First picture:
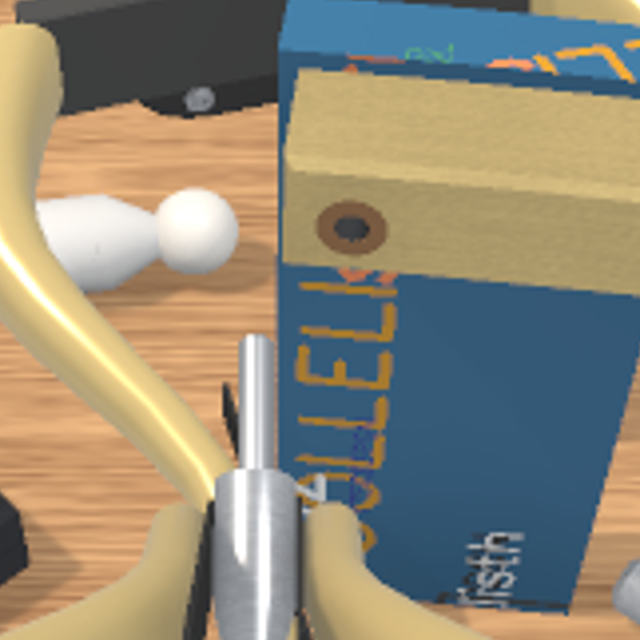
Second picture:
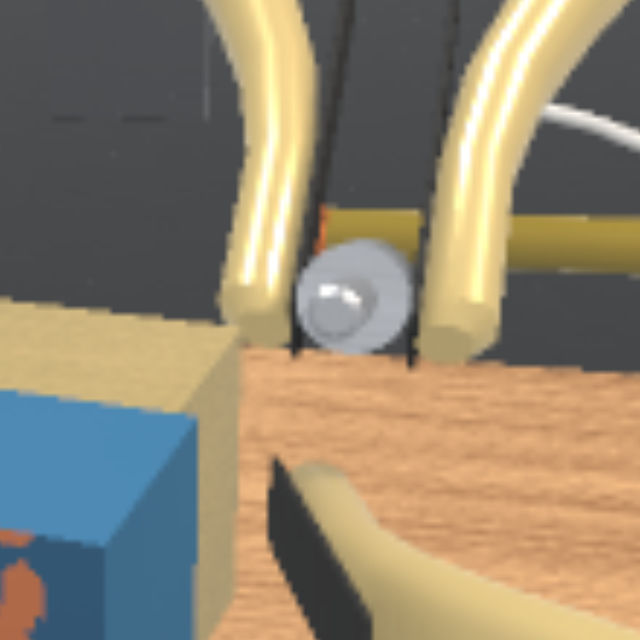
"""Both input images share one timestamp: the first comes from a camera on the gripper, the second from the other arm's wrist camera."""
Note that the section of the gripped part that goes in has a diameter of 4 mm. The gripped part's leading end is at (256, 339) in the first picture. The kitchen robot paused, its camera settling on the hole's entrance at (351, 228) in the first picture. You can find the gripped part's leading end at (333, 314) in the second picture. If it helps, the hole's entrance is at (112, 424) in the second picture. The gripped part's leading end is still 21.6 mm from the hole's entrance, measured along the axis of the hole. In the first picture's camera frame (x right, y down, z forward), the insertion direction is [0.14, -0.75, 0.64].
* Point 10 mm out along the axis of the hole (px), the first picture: (345, 282)
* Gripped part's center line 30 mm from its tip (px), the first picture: (254, 586)
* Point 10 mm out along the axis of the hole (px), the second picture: (159, 366)
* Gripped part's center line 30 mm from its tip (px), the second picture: (362, 291)
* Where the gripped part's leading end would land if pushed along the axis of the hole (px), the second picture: (256, 435)
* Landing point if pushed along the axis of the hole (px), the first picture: (277, 218)
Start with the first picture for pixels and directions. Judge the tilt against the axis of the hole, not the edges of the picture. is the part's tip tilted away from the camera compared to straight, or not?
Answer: no
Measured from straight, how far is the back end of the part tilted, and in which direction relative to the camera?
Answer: 16.7°, away from the camera
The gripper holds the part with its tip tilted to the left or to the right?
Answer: The tip is tilted to the left.
